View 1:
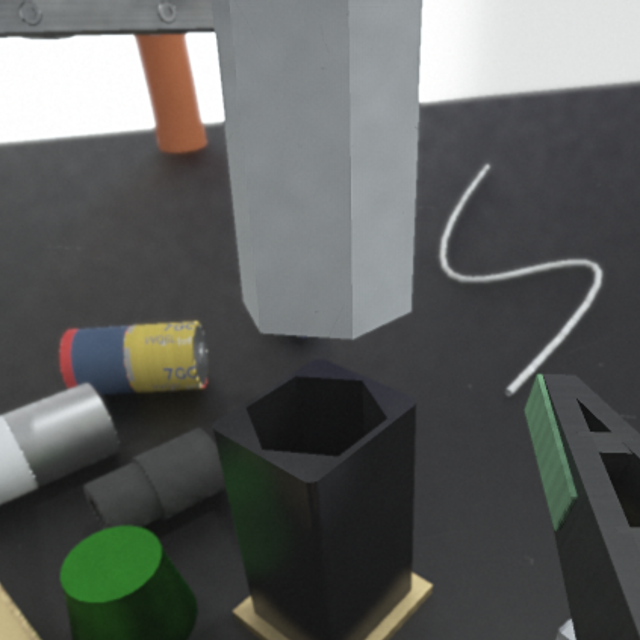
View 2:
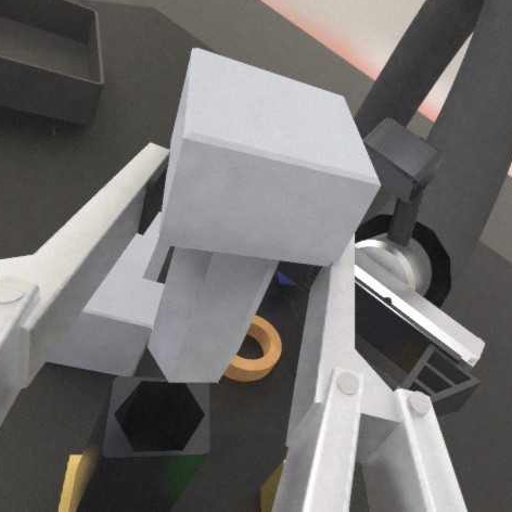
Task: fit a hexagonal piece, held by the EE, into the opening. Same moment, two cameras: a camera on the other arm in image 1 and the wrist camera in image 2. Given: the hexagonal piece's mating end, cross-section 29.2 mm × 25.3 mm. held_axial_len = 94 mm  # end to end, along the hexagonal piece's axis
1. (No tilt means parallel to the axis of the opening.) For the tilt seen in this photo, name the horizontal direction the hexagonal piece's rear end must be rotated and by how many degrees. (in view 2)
Right, 4.5°
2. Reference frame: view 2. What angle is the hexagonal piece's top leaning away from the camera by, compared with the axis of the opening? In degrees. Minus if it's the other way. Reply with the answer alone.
-4.6
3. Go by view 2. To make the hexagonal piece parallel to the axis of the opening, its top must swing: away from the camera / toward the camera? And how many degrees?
away, 4.6 degrees
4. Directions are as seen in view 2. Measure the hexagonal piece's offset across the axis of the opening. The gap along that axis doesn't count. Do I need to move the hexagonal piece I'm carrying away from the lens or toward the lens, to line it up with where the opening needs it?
I need to move it toward the lens.
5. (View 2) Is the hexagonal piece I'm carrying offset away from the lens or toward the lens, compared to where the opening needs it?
It's offset away from the lens.
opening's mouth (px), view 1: (315, 412)
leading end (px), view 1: (325, 306)
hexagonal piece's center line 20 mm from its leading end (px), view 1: (320, 181)
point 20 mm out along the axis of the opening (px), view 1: (306, 326)
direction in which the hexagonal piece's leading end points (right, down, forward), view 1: [0.02, 0.85, 0.53]
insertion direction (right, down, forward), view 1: [0.05, 0.78, 0.62]
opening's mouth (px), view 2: (161, 414)
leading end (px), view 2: (195, 348)
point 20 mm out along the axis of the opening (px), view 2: (179, 380)
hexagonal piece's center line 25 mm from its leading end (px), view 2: (212, 301)
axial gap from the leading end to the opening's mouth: 27.4 mm
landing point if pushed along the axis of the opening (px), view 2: (170, 394)
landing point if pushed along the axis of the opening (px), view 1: (334, 433)
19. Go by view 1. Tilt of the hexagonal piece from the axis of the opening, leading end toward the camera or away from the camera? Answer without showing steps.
toward
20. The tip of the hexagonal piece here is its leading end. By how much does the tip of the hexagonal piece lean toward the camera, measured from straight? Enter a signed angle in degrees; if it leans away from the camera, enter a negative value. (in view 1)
6.0°
